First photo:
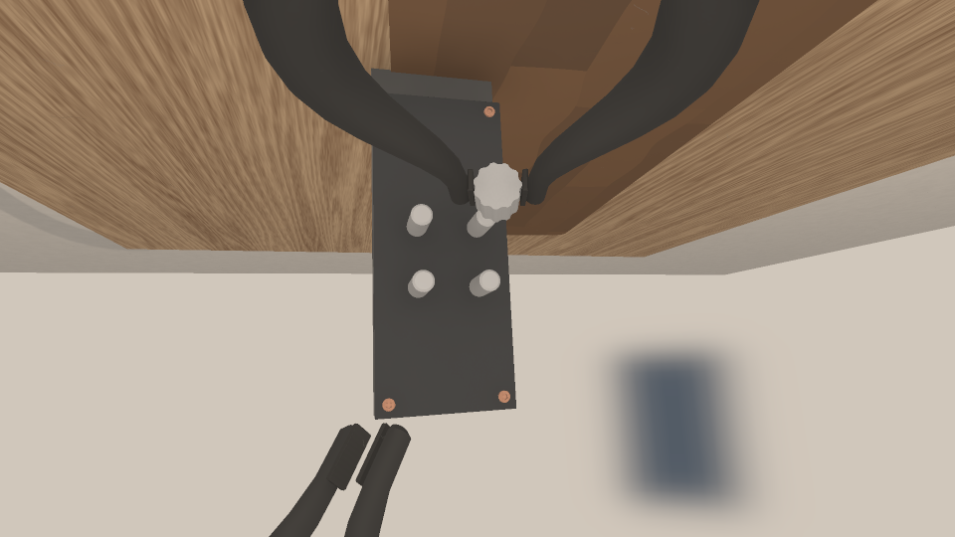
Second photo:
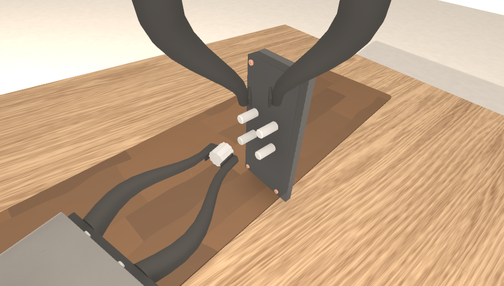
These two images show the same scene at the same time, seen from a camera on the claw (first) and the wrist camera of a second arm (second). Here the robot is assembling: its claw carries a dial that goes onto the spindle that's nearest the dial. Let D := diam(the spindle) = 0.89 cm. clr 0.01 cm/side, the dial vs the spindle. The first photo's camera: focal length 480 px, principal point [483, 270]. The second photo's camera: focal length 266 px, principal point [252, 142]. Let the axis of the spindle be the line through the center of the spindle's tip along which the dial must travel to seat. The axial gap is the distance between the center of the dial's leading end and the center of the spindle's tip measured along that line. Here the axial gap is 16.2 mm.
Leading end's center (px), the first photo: [497, 200]
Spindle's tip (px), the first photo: [487, 215]
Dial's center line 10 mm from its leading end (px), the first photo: [497, 192]
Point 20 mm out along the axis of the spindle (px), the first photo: [500, 200]
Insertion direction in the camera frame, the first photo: [-0.24, 0.17, 0.95]
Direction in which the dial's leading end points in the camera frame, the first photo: [0.03, 0.16, 0.99]
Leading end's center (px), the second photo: [226, 149]
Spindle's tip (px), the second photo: [239, 141]
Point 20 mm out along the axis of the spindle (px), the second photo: [223, 150]
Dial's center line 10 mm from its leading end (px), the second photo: [220, 155]
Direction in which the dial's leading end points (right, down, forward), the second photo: [0.55, -0.54, 0.64]
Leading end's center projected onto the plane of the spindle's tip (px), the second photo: [239, 142]
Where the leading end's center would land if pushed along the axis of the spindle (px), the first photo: [486, 212]

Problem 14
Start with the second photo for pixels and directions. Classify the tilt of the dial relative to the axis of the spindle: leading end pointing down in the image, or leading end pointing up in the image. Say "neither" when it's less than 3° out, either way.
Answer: Up

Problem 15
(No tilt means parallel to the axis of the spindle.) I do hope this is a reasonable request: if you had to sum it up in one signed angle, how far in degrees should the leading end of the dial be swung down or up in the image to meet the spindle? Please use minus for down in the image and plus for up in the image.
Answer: -12°

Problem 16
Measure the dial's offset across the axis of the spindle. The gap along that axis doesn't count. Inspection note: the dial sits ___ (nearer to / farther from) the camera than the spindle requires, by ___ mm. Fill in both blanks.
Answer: Farther from, 0.9 mm

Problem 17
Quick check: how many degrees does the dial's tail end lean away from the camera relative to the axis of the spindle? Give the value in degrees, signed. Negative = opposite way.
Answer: -11

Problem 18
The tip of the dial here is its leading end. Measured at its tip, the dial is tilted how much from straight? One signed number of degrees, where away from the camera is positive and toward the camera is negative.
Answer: +11°
